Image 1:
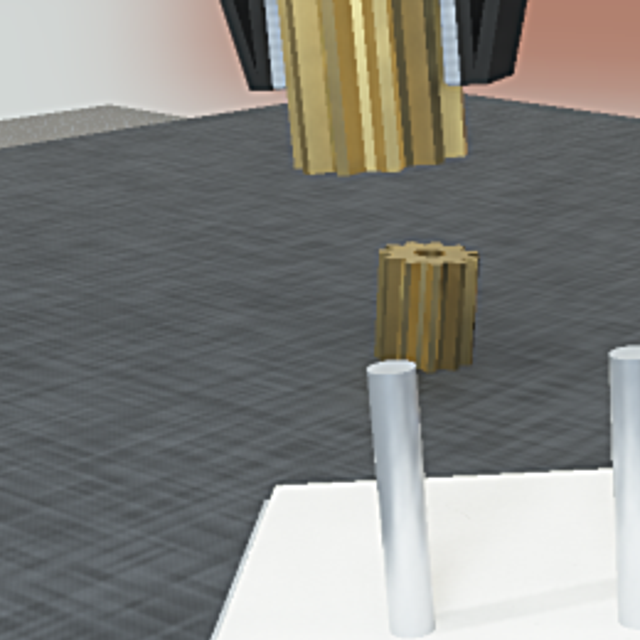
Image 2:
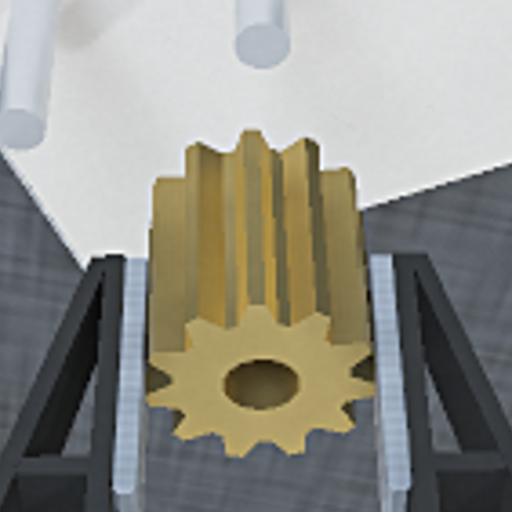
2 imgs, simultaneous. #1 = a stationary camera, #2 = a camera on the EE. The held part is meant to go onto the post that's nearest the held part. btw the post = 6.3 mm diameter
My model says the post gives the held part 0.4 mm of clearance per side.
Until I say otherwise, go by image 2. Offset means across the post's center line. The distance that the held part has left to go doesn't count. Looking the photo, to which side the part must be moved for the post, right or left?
Right
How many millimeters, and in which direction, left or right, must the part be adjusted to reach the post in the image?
0.9 mm, right
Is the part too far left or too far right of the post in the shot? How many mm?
Left, 0.9 mm
